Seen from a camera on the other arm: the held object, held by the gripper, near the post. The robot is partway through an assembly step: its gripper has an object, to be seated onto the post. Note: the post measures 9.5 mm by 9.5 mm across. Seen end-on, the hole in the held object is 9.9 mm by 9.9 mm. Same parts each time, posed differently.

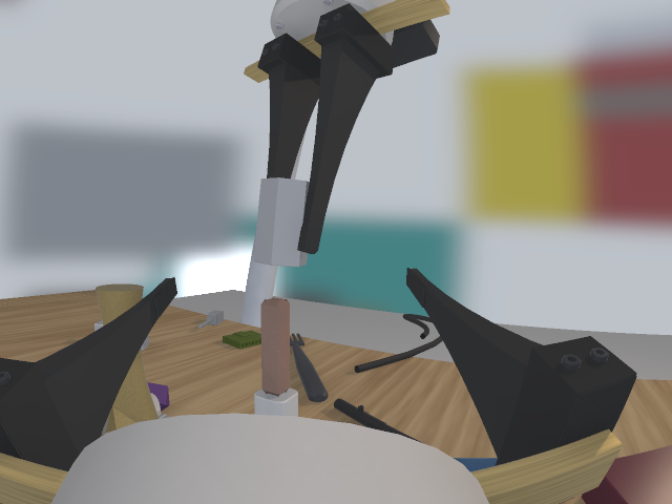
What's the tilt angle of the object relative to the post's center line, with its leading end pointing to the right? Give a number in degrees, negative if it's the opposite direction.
-3
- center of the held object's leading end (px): (280, 263)
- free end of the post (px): (275, 299)
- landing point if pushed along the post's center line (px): (280, 300)

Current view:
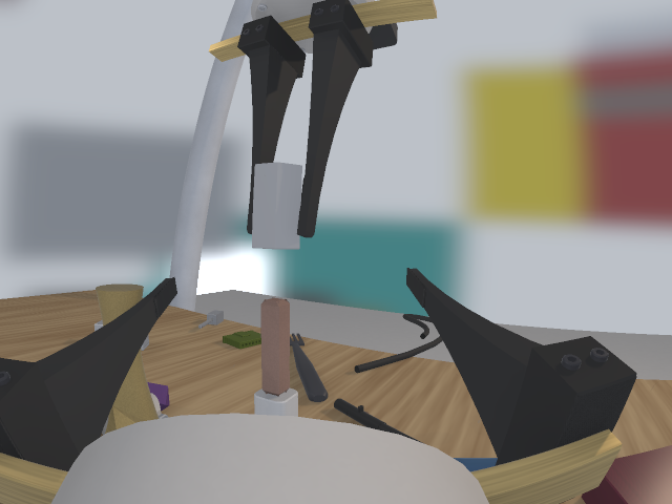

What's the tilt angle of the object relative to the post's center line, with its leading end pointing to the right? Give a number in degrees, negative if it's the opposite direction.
0
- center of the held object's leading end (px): (276, 248)
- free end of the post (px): (275, 299)
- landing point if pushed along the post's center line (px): (275, 299)

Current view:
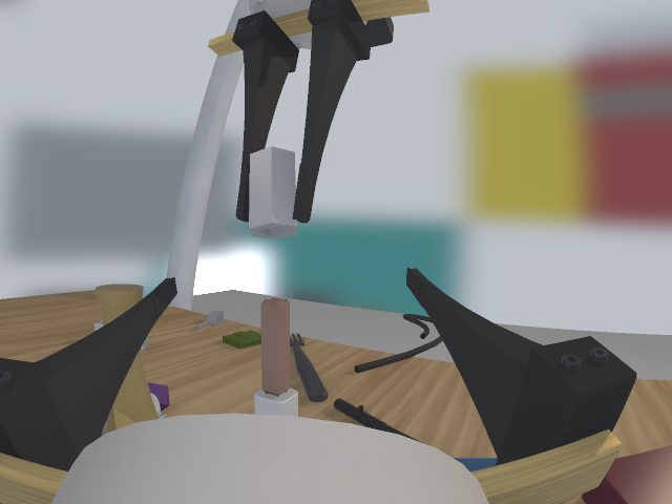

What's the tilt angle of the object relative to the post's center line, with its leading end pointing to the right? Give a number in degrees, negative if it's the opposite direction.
3
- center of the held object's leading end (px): (274, 231)
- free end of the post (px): (275, 299)
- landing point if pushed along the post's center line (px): (272, 300)

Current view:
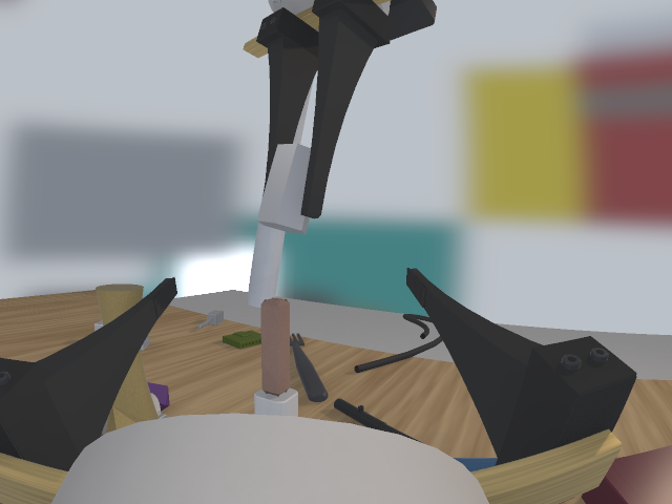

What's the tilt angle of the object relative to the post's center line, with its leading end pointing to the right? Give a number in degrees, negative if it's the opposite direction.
-12
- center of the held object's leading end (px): (281, 227)
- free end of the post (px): (275, 299)
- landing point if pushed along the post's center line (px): (280, 299)

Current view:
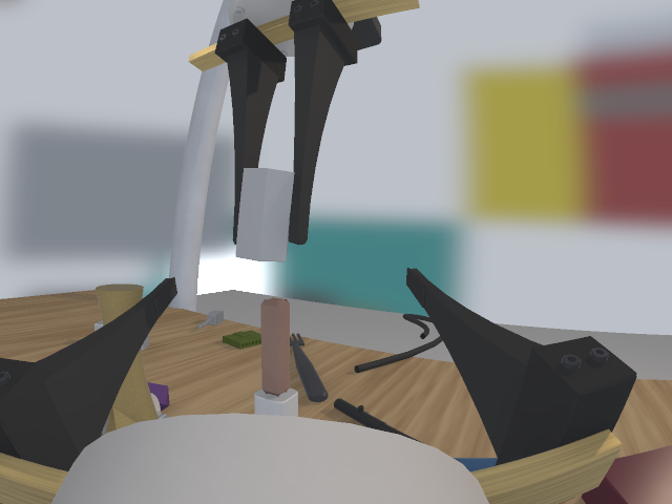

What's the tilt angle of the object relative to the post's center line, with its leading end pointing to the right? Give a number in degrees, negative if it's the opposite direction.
-4
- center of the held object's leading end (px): (261, 257)
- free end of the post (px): (275, 299)
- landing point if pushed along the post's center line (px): (261, 302)

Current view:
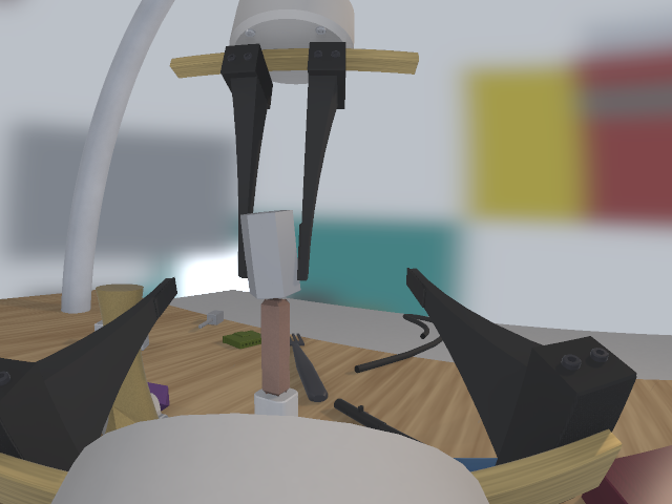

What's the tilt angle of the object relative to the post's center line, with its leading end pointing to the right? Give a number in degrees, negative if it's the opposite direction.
7
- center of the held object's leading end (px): (274, 292)
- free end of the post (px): (275, 299)
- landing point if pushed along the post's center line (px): (274, 298)

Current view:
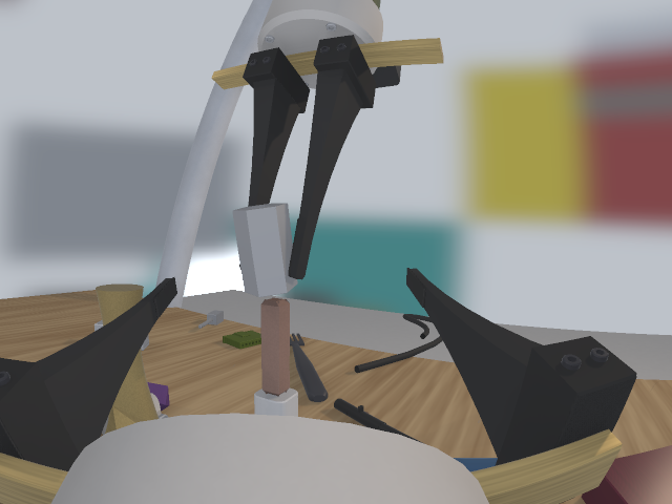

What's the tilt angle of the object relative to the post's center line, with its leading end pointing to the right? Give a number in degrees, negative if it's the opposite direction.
9
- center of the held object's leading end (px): (271, 288)
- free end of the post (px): (275, 299)
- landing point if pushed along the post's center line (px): (271, 300)
